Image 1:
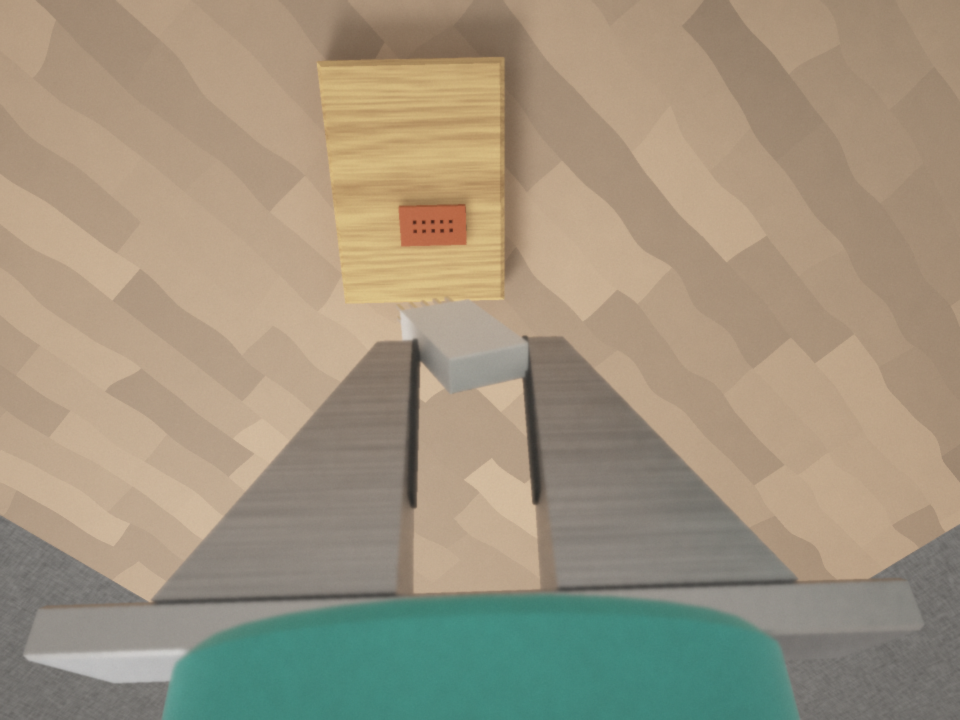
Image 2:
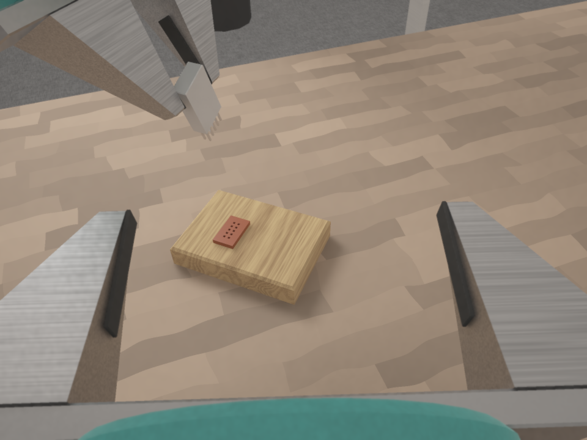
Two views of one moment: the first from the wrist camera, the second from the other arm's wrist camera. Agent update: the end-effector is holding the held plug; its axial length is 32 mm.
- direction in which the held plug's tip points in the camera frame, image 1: [-0.41, -0.37, 0.84]

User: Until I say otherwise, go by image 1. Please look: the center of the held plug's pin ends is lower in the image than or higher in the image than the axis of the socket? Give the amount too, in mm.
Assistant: 1.1 mm lower

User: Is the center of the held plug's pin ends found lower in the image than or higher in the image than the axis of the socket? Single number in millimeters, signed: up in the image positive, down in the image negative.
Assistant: -1.1
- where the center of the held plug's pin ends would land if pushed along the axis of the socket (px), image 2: (229, 229)
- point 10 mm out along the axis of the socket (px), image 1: (431, 236)
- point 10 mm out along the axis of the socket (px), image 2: (229, 215)

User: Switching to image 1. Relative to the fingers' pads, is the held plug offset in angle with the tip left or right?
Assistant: left
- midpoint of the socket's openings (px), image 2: (231, 230)
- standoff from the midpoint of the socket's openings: 59.5 mm
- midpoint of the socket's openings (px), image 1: (432, 226)
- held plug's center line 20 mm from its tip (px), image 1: (461, 342)

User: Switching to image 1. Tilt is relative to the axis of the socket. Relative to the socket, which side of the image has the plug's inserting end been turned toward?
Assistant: Left

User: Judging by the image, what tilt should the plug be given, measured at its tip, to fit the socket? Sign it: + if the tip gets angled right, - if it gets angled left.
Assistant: 23°
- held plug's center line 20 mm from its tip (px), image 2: (197, 99)

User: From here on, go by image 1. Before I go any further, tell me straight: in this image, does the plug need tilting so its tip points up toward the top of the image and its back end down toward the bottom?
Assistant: Yes

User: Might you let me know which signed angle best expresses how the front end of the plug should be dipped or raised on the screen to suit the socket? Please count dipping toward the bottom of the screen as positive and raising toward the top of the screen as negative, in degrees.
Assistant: -2°
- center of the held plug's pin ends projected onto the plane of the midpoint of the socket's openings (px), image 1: (434, 230)
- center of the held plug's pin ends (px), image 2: (213, 129)
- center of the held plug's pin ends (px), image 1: (422, 308)
